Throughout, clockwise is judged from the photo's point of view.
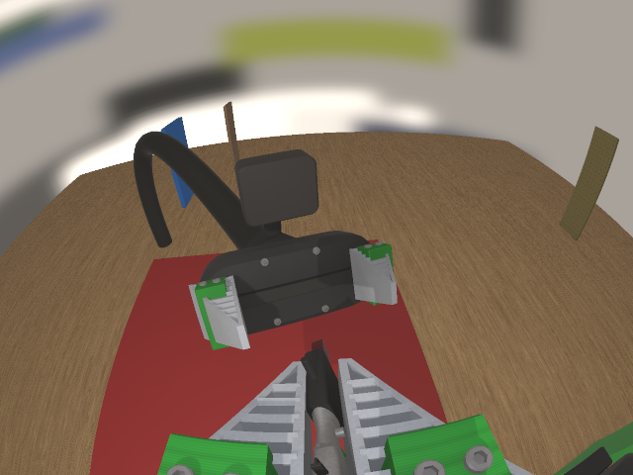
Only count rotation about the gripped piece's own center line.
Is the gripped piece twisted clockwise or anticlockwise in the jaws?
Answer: anticlockwise
